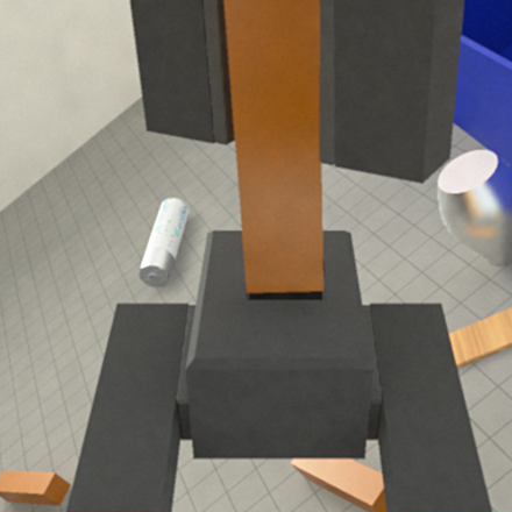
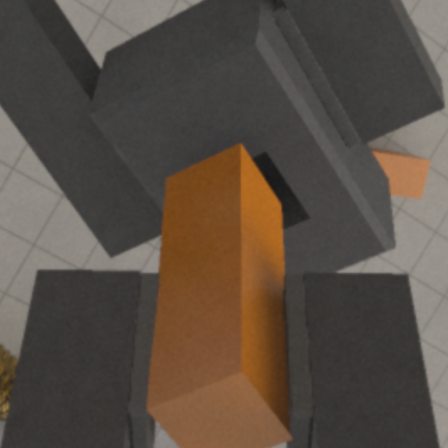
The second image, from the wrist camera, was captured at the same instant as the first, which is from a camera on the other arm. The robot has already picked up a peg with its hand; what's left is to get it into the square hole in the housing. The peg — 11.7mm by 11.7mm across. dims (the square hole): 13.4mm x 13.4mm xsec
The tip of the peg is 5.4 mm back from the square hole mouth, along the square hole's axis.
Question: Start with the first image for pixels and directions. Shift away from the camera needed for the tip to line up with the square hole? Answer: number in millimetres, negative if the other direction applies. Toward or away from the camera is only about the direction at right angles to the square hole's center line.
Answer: 6.7
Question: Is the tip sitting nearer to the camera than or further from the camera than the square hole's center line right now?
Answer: nearer
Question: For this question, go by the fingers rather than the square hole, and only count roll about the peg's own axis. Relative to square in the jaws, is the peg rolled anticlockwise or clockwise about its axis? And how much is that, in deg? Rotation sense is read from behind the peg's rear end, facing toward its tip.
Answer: anticlockwise, 30°
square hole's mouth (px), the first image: (286, 278)
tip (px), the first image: (285, 272)
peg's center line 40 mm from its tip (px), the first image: (273, 8)
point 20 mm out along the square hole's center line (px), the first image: (286, 169)
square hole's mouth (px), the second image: (248, 203)
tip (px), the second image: (224, 191)
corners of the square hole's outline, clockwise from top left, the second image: (185, 188), (266, 151), (310, 218), (232, 252)
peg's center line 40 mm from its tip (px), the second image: (221, 397)
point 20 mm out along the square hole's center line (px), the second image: (243, 292)
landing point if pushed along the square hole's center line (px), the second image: (226, 169)
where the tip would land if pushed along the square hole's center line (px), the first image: (285, 300)
